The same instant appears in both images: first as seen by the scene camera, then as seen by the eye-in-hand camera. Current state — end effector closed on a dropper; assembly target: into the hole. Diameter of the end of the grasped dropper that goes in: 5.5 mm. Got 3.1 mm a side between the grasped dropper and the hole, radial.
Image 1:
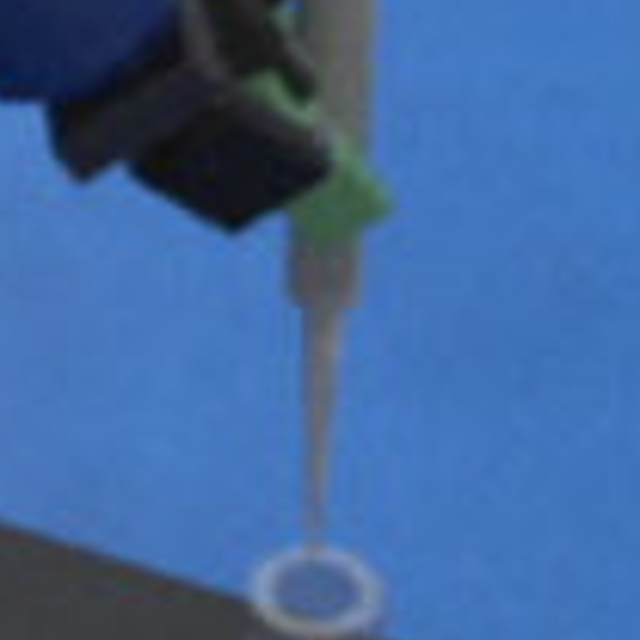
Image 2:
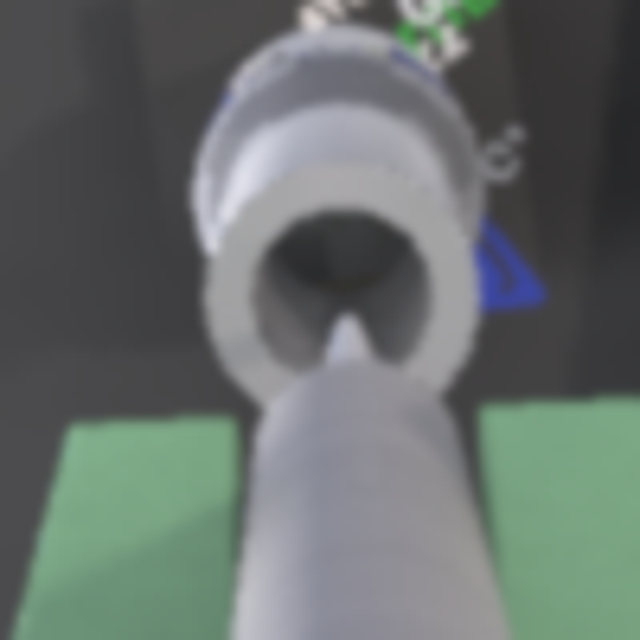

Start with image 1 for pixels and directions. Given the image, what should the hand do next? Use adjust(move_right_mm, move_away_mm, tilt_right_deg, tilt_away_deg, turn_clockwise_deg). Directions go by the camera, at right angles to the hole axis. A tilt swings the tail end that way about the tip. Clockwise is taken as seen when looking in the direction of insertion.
adjust(0.7, 0.4, -1, 0, 0)
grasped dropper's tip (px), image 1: x=311, y=553
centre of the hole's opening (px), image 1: x=315, y=590
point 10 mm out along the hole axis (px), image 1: x=316, y=533
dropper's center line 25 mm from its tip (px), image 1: x=317, y=405
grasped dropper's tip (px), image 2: x=347, y=324
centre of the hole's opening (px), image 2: x=342, y=297
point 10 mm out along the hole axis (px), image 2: x=342, y=321
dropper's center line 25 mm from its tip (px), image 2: x=352, y=393
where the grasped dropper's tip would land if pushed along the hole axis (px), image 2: x=347, y=308
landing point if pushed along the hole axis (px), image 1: x=310, y=592
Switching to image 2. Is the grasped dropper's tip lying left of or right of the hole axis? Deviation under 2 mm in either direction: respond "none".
none
